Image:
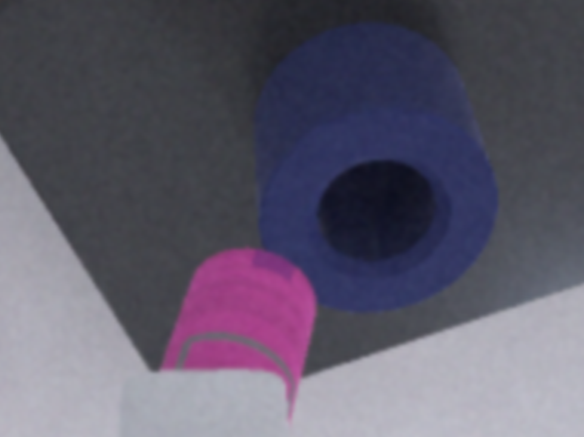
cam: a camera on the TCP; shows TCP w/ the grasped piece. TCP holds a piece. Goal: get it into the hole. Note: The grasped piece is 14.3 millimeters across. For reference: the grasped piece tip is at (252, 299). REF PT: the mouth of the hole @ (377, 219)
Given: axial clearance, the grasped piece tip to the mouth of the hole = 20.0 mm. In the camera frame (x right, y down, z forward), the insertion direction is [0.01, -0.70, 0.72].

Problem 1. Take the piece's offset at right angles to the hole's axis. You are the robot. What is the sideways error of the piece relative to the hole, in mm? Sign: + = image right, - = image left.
-15.8 mm
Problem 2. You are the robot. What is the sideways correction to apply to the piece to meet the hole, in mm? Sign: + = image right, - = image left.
+15.8 mm
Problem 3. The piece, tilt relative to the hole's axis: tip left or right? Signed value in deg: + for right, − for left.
+12
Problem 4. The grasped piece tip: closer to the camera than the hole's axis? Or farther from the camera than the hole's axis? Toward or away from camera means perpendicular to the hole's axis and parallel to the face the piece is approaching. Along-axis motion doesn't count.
closer
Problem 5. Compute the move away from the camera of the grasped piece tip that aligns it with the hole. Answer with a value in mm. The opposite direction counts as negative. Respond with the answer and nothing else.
+5.1
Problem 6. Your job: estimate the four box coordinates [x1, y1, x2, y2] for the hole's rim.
[318, 166, 437, 268]
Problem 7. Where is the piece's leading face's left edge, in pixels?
(191, 300)
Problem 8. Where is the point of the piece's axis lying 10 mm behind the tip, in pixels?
(236, 356)
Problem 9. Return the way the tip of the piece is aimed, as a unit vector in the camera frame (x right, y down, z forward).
[0.21, -0.70, 0.69]
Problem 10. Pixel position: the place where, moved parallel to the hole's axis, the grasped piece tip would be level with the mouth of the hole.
(248, 202)
